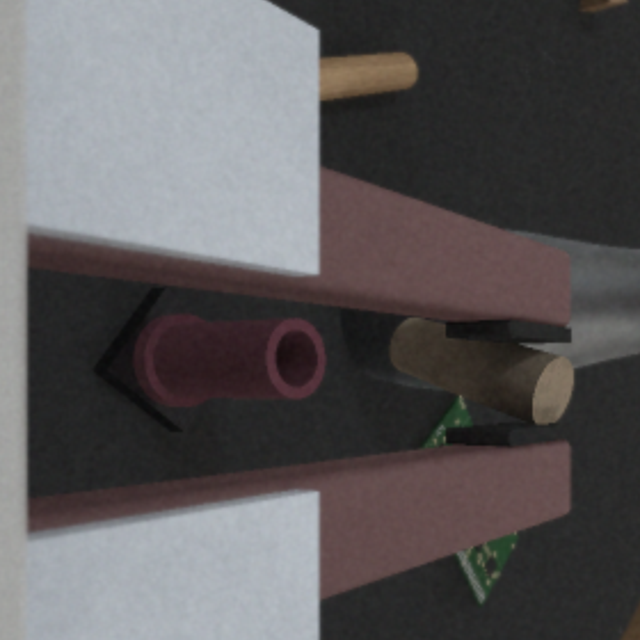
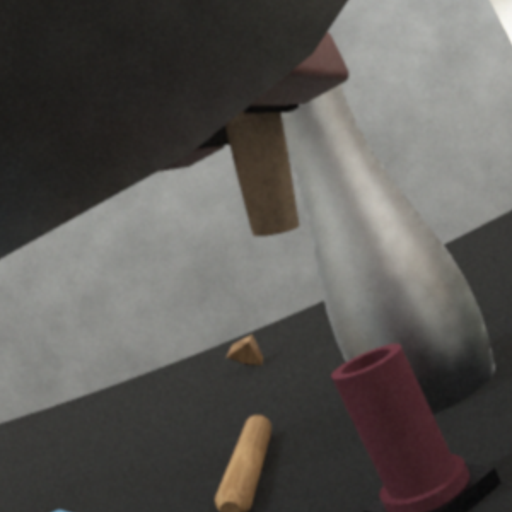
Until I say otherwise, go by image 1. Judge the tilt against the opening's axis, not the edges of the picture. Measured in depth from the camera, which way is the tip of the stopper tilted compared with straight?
Away from the camera
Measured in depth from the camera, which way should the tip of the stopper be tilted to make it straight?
Toward the camera
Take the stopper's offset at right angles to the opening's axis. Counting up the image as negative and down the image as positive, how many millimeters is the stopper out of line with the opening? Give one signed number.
-2 mm
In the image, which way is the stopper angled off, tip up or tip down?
Tip up
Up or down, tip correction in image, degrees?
Down 15.7°
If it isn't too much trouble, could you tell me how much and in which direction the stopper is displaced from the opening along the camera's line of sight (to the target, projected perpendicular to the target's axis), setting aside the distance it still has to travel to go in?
9 mm toward the camera
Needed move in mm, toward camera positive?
-9 mm
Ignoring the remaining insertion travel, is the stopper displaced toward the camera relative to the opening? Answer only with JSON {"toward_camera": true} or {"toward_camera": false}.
{"toward_camera": true}
